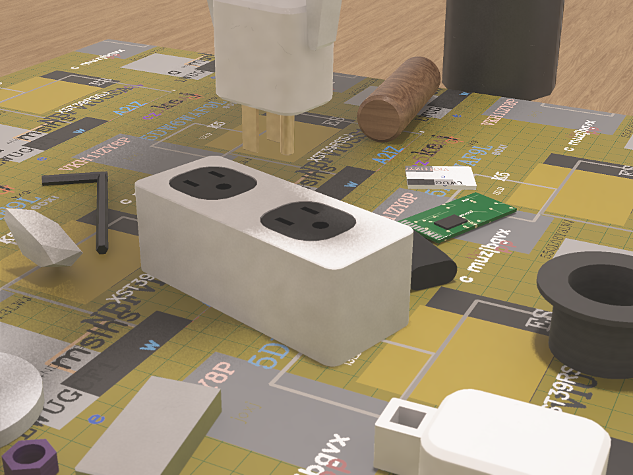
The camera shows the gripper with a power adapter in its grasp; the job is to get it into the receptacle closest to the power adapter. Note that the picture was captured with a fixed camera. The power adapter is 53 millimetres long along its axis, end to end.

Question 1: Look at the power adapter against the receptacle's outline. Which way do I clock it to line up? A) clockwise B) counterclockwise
A
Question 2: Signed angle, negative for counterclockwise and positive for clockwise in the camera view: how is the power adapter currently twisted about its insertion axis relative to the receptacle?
-5.1°
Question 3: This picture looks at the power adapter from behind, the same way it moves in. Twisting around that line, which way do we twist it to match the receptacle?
Clockwise.
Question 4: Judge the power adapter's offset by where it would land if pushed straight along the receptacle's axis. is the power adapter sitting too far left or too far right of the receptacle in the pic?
too far left
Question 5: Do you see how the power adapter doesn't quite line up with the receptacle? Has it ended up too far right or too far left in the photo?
It's ended up too far left.
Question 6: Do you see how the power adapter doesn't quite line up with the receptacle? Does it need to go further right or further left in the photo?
It needs to go further right.
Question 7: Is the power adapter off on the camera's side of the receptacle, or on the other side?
the other side
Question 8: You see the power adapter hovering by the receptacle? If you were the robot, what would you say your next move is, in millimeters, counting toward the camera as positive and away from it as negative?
+12.3 mm
